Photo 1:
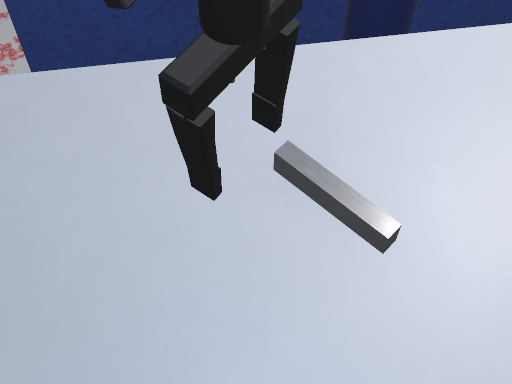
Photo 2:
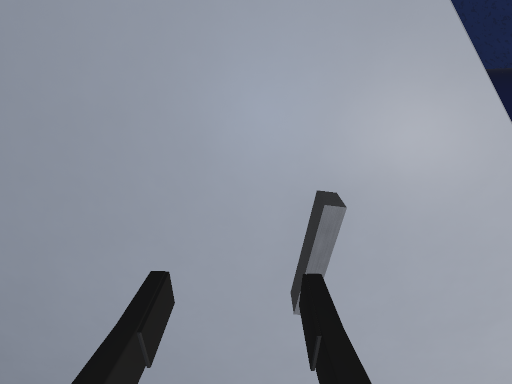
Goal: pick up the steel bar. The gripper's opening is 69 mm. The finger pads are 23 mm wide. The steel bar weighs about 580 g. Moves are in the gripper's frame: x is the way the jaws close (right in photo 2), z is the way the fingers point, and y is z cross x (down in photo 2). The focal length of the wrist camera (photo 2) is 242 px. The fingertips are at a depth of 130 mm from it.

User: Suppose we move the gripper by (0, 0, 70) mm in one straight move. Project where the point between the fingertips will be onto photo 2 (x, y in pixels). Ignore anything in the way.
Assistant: (243, 219)

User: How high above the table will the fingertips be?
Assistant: 41 mm

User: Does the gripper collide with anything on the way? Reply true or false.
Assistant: false
